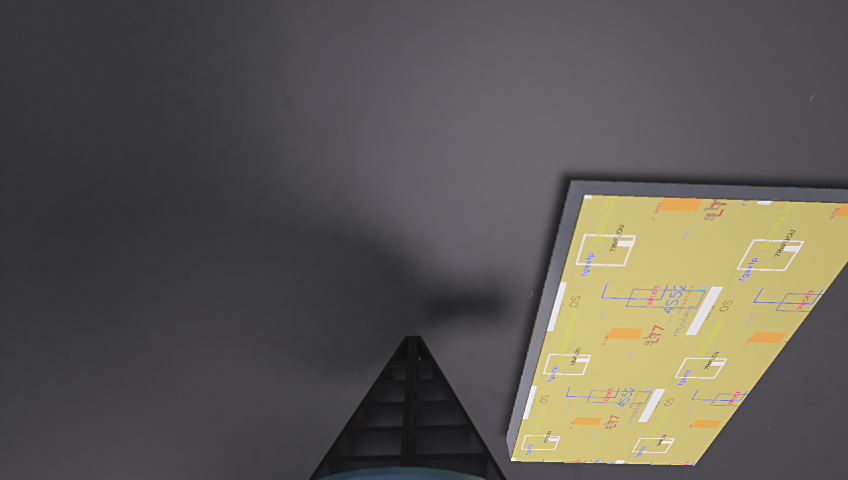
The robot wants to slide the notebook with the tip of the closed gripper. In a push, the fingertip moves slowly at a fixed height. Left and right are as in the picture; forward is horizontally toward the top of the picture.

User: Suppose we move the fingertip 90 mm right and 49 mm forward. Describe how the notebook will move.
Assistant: It slides, and turns clockwise by about 30° (seen from above).

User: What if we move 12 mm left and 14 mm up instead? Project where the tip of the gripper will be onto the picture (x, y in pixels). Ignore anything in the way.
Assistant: [377, 374]

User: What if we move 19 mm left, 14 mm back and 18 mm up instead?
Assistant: [360, 411]

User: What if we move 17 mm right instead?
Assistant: [459, 345]
